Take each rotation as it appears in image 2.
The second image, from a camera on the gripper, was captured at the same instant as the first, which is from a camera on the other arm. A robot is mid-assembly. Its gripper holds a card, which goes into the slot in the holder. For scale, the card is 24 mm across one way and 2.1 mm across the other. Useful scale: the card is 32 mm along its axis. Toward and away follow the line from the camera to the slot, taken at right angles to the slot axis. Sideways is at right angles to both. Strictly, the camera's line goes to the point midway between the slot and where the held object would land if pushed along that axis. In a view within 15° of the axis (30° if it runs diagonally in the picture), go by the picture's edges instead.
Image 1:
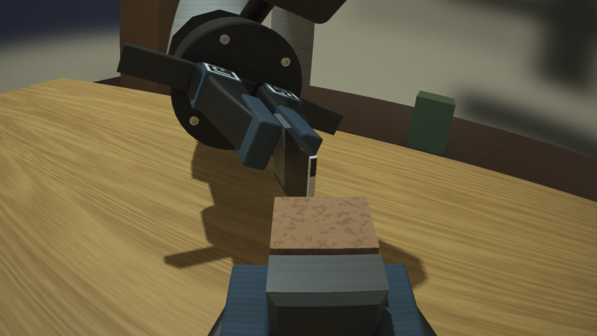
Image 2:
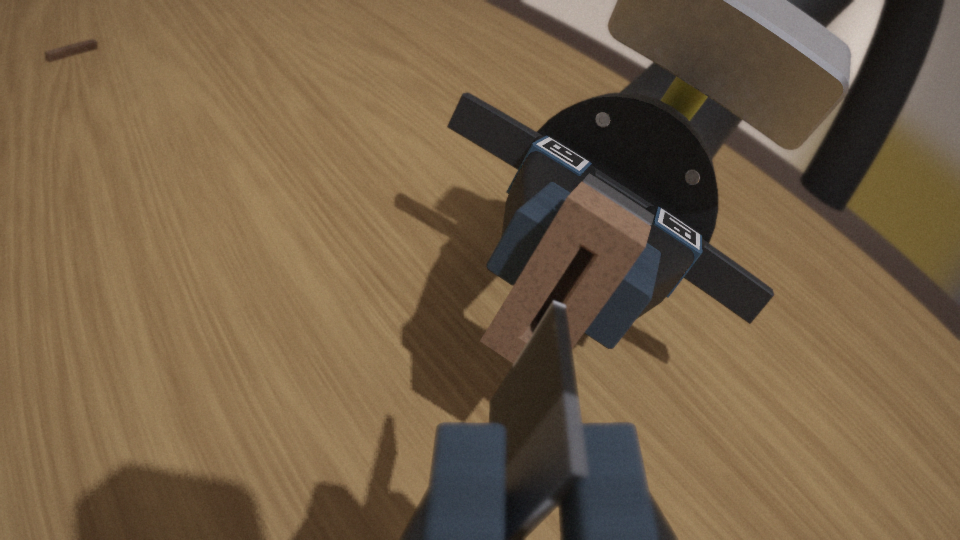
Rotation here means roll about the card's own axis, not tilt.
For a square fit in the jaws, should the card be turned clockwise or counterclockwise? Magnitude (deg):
24 degrees counterclockwise
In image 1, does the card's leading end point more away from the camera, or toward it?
toward
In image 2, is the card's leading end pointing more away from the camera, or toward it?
away
